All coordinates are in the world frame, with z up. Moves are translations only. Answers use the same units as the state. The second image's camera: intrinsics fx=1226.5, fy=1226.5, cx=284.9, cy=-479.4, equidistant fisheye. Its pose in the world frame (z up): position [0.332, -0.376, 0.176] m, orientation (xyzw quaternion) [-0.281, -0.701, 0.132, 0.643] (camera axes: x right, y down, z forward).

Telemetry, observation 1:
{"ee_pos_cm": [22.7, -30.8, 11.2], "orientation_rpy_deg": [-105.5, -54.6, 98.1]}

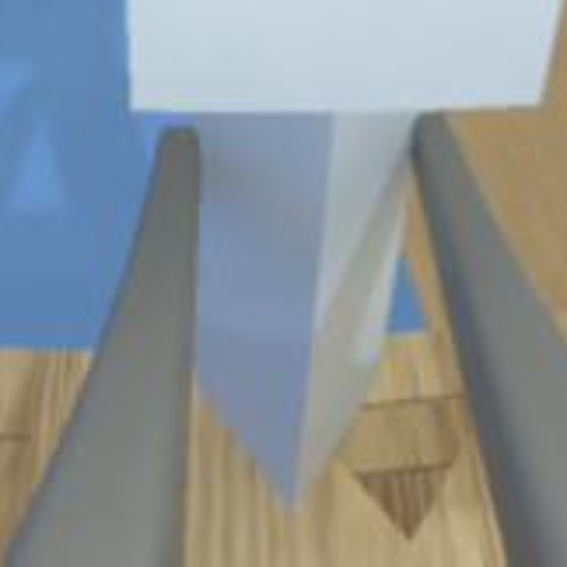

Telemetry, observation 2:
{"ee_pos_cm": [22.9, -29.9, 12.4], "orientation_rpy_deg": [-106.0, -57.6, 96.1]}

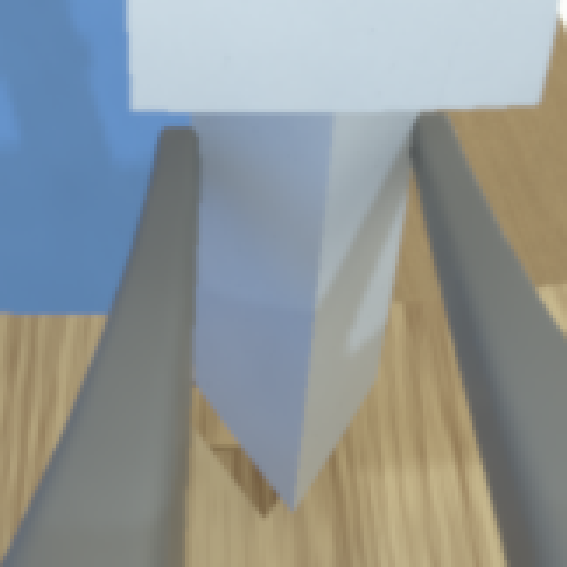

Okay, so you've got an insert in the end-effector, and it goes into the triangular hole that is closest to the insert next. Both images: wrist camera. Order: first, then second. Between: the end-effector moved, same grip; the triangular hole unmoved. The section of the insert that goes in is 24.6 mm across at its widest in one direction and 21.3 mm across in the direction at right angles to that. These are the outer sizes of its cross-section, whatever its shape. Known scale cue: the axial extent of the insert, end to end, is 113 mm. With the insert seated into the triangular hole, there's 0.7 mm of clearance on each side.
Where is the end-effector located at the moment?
[22.9, -29.9, 12.4]
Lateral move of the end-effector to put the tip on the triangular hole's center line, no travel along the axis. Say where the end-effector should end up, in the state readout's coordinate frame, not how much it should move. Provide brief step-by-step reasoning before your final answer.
Now at [22.9, -29.9, 12.4]
Move by [-0.1, -0.2, -0.3]
x: 22.9 - 0.1 = 22.8
y: -29.9 - 0.2 = -30.1
z: 12.4 - 0.3 = 12.1
Final answer: [22.8, -30.1, 12.1]
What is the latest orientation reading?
[-106.0, -57.6, 96.1]
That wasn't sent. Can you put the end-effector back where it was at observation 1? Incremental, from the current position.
[-0.2, -0.9, -1.2]
